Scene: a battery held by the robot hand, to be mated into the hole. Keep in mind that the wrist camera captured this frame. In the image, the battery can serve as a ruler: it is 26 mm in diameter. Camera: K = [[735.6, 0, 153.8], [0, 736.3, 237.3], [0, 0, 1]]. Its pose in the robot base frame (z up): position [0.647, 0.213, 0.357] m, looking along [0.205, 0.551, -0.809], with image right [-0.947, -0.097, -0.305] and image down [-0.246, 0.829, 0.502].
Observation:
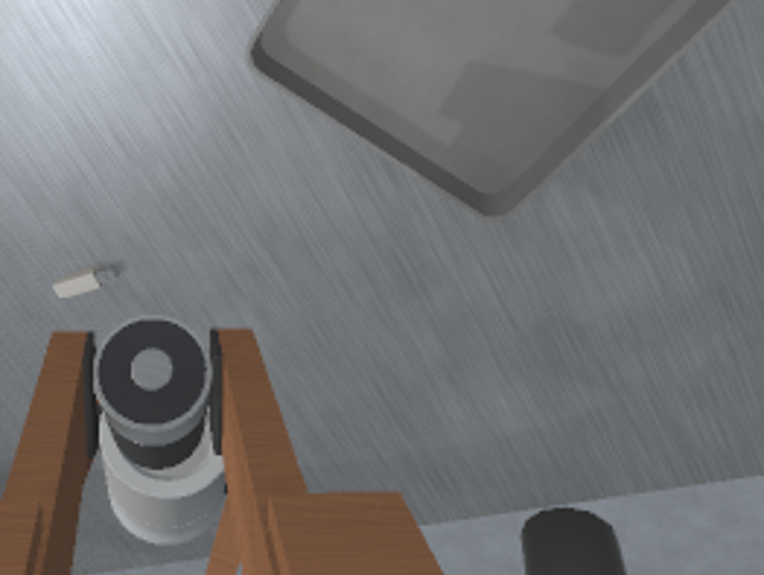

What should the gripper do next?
Swing the battery's rear end 10 degrees to the far side, pivoting on its leading end. Move the battery 3 mm right and 4 mm to the far side. Then slide it straight in.
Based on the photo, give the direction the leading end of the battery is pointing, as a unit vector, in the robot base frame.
[0.05, 0.86, -0.51]
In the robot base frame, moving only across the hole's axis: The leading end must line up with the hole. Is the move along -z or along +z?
-z
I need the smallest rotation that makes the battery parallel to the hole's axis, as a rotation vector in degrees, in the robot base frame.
[10, 1, 2]
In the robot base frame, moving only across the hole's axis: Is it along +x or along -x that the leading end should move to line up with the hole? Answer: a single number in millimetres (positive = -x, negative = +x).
+1
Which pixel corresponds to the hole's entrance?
[167, 428]
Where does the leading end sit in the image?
[157, 421]
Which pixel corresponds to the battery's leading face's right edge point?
[204, 421]
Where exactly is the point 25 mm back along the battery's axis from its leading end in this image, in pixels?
[155, 398]
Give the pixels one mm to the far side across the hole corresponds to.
3.2
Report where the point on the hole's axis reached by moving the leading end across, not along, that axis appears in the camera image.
[168, 406]
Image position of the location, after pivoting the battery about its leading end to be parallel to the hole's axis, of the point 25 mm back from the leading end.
[157, 381]
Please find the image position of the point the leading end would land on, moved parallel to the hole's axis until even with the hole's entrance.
[157, 442]
